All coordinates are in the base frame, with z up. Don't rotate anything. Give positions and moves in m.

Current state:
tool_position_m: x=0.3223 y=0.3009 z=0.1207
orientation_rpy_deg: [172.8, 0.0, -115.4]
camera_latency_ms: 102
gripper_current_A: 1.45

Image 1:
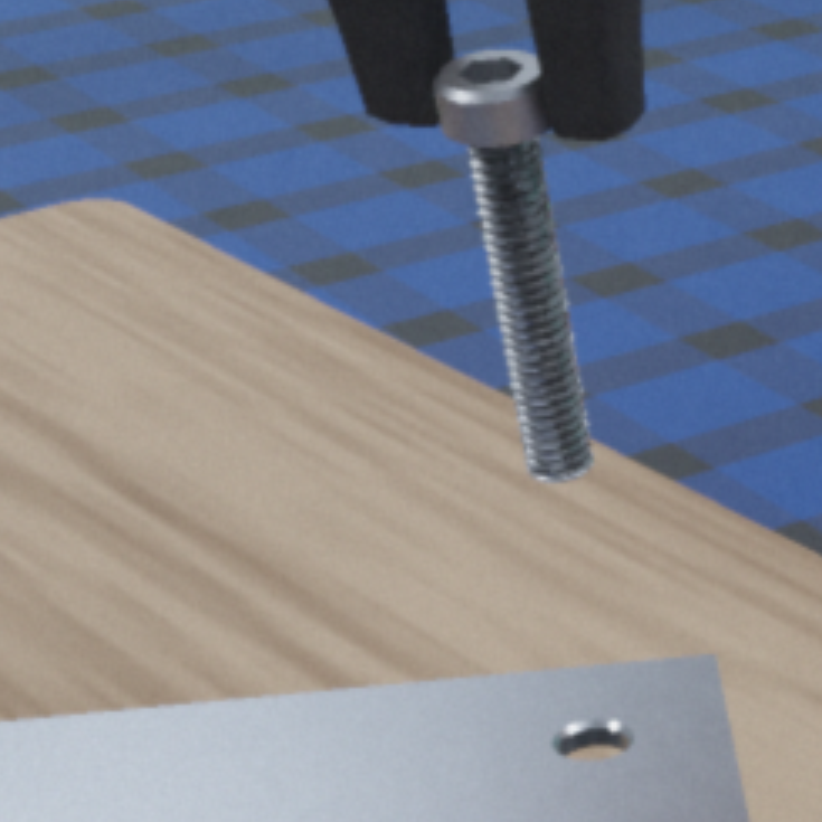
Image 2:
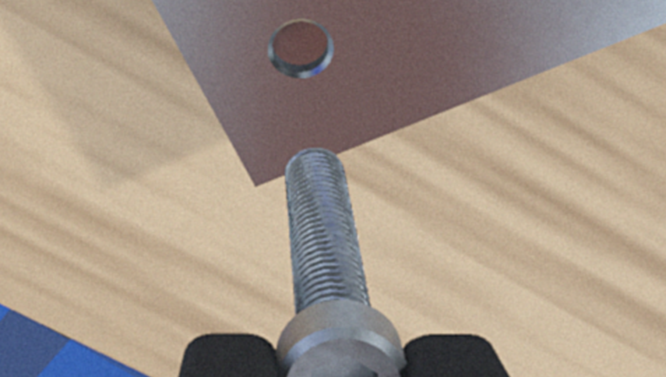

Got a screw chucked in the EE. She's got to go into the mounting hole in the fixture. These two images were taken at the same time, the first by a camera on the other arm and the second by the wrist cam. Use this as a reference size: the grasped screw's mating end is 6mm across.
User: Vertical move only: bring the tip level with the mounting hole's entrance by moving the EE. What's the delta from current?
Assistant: x=0.0000 y=0.0000 z=-0.0273
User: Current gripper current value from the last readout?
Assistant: 1.45 A
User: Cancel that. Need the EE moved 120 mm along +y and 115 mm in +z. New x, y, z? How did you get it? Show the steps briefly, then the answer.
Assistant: Now at x=0.3223 y=0.3009 z=0.1207
Move by x=0.0000 y=0.1200 z=0.1150
x: 0.3223 + 0.0000 = 0.3223
y: 0.3009 + 0.1200 = 0.4209
z: 0.1207 + 0.1150 = 0.2357
Answer: x=0.3223 y=0.4209 z=0.2357
